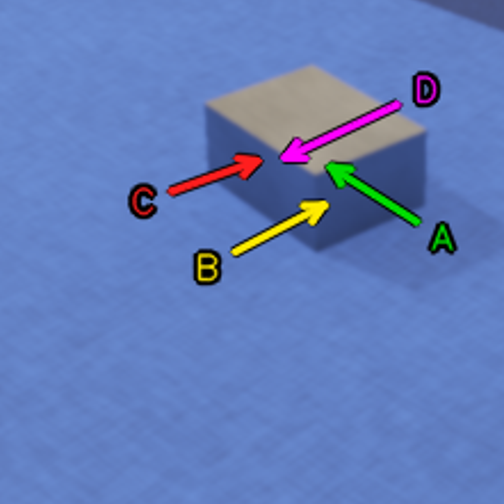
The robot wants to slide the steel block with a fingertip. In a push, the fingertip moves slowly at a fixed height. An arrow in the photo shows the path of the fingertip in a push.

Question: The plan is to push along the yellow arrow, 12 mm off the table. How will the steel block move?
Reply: It slides, and turns counterclockwise by about 20° (seen from above).
